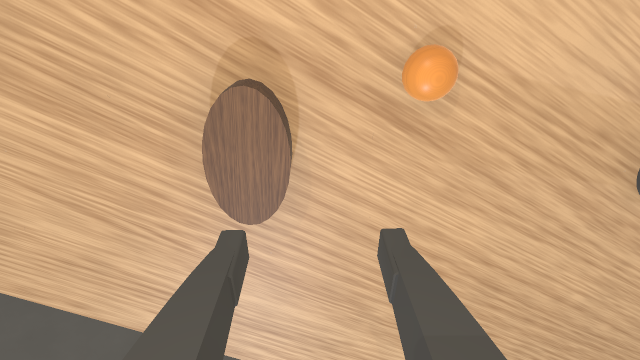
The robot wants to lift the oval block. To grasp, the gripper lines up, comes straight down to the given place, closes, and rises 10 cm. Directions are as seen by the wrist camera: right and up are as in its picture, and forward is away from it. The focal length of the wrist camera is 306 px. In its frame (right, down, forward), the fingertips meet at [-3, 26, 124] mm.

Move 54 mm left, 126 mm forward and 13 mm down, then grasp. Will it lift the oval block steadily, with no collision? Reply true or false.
false
